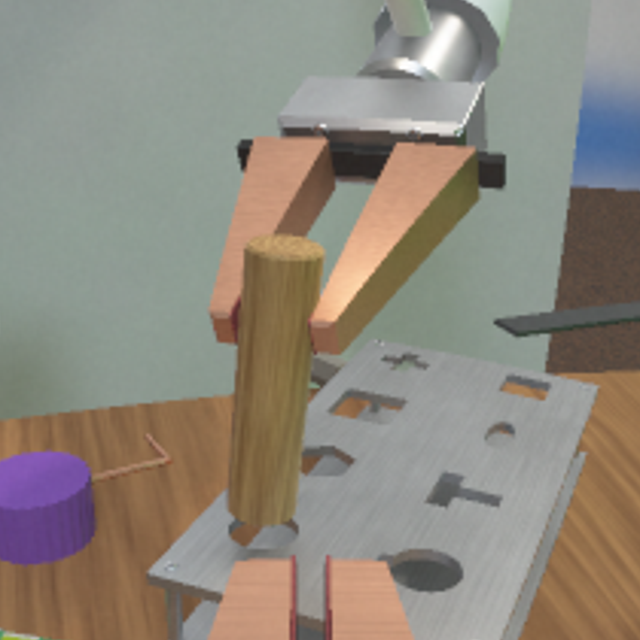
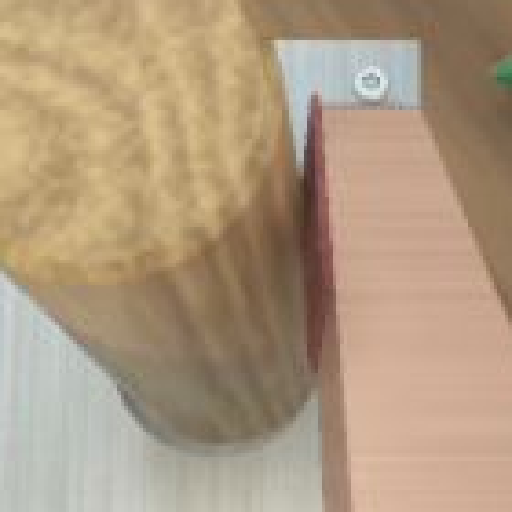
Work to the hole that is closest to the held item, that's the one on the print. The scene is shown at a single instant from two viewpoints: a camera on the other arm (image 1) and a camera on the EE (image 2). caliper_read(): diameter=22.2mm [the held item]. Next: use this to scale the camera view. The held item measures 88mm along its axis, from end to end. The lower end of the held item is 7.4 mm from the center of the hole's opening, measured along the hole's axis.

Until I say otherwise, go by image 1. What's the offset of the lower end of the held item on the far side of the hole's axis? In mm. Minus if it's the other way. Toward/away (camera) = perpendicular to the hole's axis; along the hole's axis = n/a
0.4
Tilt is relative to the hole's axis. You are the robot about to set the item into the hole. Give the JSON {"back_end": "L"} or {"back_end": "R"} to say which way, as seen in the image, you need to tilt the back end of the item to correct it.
{"back_end": "L"}
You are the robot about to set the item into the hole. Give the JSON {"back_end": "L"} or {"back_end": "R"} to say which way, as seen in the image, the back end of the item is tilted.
{"back_end": "R"}
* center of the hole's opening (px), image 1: [263, 529]
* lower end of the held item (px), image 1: [261, 509]
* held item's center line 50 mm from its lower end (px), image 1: [273, 366]
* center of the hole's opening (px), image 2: [214, 353]
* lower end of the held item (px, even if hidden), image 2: [222, 340]
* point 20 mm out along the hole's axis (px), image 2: [210, 317]
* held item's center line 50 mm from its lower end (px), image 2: [167, 237]
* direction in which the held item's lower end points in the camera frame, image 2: [0.13, 0.21, 0.97]
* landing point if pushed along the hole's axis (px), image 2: [223, 353]
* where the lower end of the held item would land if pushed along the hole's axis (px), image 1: [261, 529]
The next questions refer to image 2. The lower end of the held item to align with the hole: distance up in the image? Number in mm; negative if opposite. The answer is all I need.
0.0
